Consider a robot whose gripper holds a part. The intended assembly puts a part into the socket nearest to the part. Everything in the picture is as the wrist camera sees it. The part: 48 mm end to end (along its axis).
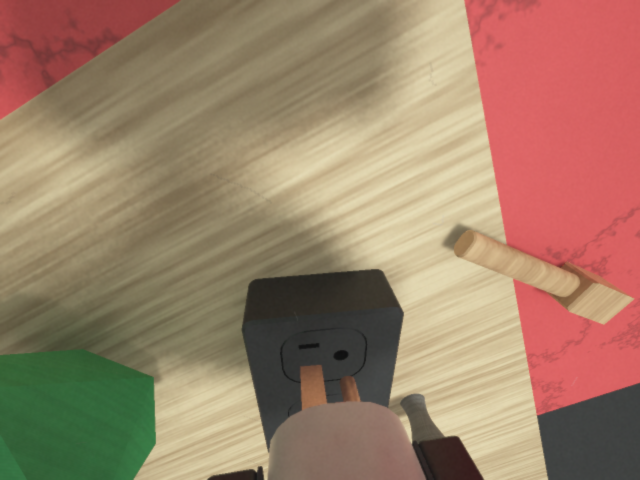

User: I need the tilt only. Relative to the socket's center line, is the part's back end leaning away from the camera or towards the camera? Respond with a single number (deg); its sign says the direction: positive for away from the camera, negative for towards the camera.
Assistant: -13
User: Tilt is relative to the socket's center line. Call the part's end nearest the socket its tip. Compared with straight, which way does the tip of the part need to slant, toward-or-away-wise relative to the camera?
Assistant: Toward the camera
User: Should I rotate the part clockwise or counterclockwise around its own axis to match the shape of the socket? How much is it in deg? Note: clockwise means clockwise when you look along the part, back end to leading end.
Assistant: 1 degree counterclockwise
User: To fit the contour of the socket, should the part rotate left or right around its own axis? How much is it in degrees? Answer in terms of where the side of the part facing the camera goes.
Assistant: 1 degree left
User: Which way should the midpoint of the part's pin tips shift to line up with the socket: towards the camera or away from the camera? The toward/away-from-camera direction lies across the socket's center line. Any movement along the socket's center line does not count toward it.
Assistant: away
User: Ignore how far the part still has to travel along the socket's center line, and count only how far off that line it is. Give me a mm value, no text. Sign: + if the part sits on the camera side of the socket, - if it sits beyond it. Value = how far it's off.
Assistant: 3.7
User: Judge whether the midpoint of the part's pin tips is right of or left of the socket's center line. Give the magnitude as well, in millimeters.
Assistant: 0.0 mm
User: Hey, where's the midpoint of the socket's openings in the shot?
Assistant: (324, 357)
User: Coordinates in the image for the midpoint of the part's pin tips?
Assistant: (328, 382)
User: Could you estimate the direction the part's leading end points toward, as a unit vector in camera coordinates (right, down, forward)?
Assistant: [-0.09, -0.29, 0.95]
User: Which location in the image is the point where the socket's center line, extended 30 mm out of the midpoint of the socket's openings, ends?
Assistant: (338, 453)
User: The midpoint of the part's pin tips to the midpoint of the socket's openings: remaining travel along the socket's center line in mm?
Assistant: 12.2 mm
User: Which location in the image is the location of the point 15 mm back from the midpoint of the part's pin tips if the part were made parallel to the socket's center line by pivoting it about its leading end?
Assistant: (335, 434)
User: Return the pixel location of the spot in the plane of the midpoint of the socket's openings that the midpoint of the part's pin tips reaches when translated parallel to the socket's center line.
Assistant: (323, 349)
